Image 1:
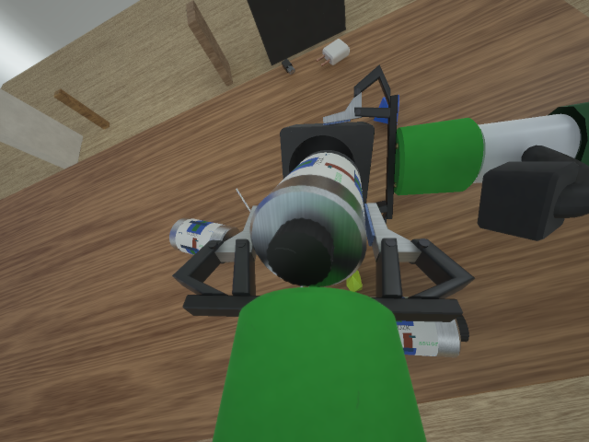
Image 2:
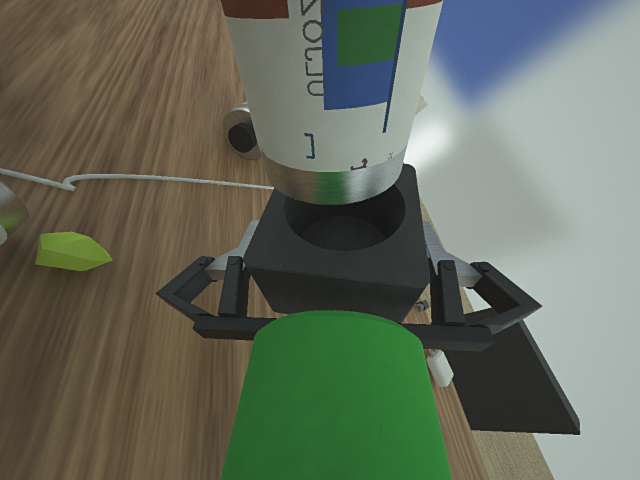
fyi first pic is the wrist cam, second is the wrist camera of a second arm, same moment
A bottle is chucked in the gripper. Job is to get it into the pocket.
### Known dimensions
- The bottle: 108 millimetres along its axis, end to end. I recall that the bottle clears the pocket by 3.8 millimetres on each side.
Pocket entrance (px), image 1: [321, 170]
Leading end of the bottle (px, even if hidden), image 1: [326, 183]
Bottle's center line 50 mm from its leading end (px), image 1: [318, 206]
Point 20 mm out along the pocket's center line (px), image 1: [319, 176]
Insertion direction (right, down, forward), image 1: [0.19, -0.45, 0.87]
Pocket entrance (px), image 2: [343, 201]
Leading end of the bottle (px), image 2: [332, 165]
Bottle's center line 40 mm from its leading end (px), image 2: [331, 42]
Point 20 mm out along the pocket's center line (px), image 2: [344, 169]
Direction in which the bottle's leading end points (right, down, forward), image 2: [0.05, 0.66, 0.75]
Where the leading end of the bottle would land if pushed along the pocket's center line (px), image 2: [333, 210]
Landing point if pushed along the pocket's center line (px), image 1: [328, 175]

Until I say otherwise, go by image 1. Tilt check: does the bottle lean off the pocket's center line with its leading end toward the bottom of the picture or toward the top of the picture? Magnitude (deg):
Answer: 0 deg

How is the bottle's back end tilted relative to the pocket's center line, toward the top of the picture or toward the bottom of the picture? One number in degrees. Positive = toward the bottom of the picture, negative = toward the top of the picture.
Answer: 0

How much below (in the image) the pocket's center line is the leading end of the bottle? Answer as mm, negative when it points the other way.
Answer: 4.2

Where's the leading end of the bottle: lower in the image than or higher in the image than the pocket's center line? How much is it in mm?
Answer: Lower, 4.2 mm

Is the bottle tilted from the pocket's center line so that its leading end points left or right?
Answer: Right

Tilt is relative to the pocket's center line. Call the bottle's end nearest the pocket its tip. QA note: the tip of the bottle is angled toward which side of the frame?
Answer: Right

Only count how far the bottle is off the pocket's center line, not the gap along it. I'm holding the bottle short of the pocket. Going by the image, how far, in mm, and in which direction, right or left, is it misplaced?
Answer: 6.9 mm, right

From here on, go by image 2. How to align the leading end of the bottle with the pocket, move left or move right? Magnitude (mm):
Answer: Right, 5.3 mm

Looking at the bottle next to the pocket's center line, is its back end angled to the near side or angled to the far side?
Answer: Far side

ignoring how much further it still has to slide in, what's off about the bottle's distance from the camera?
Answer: it's too close

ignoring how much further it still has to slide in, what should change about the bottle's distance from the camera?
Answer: make it farther
